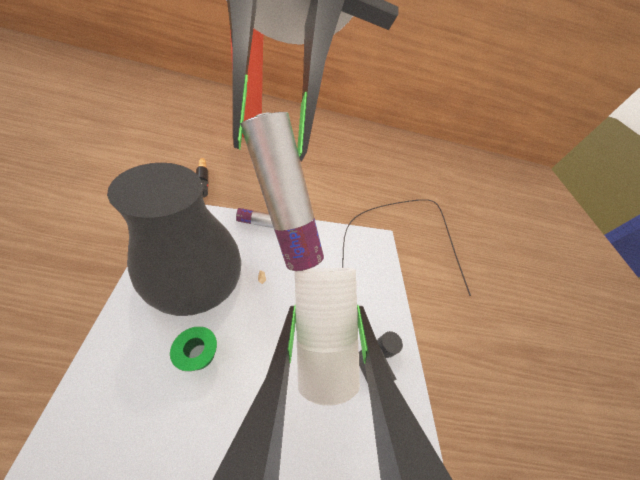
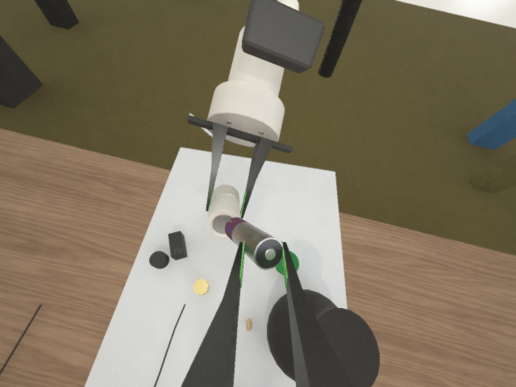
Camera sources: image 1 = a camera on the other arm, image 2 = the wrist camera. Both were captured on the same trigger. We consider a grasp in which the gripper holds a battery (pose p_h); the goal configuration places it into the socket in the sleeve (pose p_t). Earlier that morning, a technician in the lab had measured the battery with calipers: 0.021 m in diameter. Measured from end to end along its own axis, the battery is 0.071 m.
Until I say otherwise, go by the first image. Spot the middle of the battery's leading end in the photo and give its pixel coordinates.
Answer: (305, 261)

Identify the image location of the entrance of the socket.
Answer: (325, 270)

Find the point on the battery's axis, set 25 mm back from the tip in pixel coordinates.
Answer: (292, 217)

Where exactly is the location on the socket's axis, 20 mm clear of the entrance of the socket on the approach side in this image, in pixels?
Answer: (323, 233)

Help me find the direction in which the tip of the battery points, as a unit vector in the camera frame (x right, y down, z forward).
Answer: [0.23, 0.89, 0.39]

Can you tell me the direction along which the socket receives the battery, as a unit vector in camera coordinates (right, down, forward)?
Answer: [0.03, 1.00, -0.02]

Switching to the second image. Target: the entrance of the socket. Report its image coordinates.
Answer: (223, 226)

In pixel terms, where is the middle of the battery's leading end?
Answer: (235, 228)

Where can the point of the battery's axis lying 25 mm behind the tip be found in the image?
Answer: (244, 235)

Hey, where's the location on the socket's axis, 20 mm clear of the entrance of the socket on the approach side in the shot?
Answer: (223, 239)

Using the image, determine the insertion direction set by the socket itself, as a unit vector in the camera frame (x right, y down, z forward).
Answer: [-0.12, -0.46, 0.88]

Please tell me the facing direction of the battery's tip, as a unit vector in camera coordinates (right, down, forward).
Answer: [-0.41, -0.10, 0.91]

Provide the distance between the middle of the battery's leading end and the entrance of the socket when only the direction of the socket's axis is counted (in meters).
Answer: 0.0053

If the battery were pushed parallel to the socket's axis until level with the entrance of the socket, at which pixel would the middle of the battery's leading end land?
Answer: (235, 224)

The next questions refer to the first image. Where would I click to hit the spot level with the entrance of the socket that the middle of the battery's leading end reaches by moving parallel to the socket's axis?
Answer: (305, 271)

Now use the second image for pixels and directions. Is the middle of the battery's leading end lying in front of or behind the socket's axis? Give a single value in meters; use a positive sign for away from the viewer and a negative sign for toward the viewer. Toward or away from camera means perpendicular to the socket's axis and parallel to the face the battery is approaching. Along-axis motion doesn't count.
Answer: -0.0014

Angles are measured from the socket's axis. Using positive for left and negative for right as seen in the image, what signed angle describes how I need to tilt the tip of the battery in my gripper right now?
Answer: -16°

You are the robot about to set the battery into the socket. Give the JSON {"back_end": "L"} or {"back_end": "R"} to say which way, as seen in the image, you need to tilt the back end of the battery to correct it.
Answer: {"back_end": "L"}

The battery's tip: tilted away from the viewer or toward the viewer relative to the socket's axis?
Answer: Away

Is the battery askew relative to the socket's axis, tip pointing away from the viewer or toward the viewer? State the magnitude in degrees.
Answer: 22° away

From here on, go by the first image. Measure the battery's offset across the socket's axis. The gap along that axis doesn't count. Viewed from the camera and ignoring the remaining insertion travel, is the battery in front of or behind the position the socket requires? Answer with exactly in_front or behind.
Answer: in_front

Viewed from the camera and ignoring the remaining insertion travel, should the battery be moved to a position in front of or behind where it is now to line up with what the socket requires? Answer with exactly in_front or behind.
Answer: behind

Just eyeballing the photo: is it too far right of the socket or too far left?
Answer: It's too far left.
